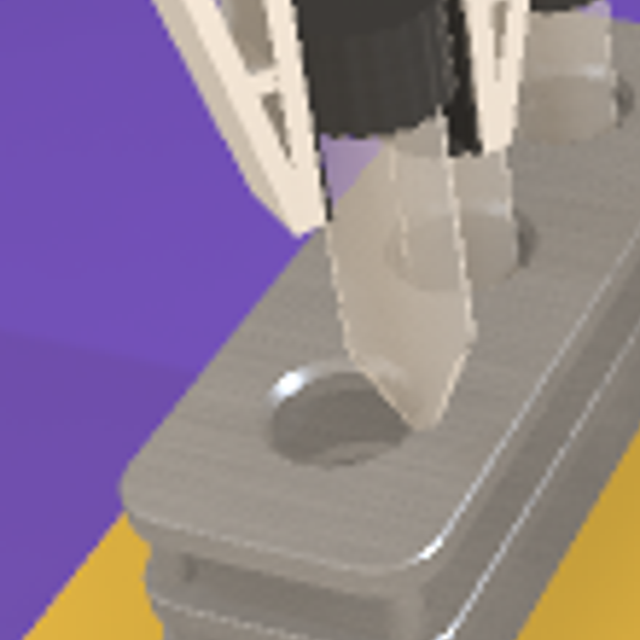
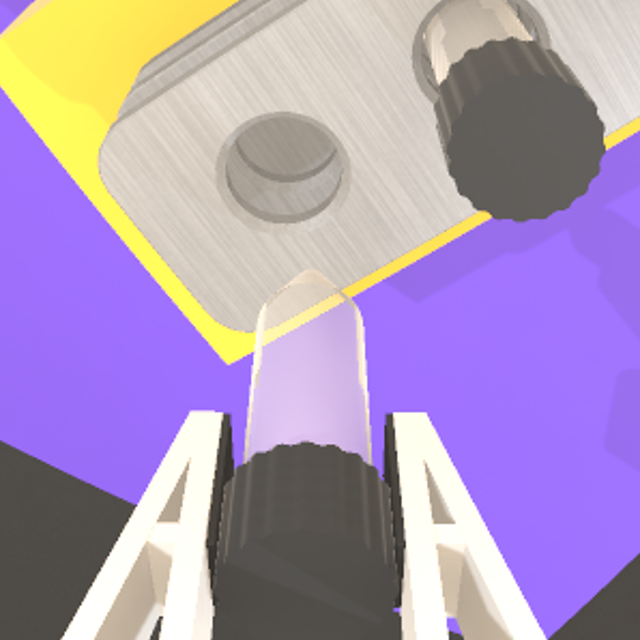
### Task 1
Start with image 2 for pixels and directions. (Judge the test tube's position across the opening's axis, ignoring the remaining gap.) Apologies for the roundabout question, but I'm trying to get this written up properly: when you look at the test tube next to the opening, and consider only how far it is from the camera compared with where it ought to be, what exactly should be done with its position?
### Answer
Move it closer to the camera
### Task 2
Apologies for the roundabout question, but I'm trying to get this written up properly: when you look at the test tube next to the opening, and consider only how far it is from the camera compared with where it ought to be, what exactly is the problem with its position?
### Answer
It's too far from the camera
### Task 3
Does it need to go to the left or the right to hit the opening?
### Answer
left
